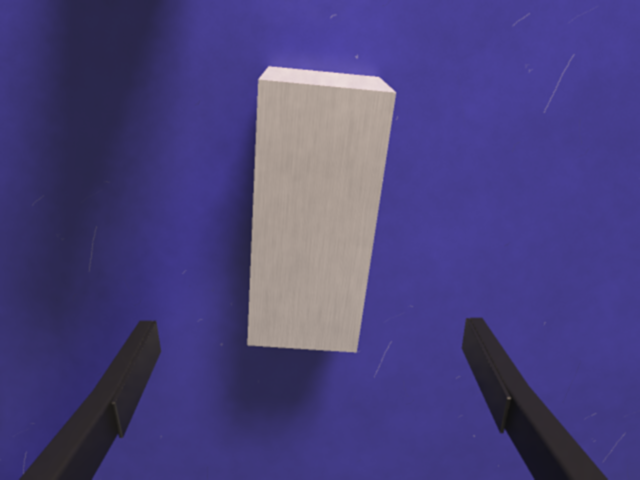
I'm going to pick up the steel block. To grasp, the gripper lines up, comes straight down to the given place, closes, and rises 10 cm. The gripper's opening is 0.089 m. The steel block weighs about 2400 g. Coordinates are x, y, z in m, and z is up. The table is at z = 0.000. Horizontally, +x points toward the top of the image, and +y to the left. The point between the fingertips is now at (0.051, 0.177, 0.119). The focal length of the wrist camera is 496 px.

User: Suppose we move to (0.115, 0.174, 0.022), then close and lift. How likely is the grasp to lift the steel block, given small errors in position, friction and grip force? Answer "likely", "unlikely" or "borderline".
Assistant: unlikely

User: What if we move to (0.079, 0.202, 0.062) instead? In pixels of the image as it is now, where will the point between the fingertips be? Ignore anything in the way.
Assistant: (244, 182)

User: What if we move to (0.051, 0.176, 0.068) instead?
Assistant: (314, 257)
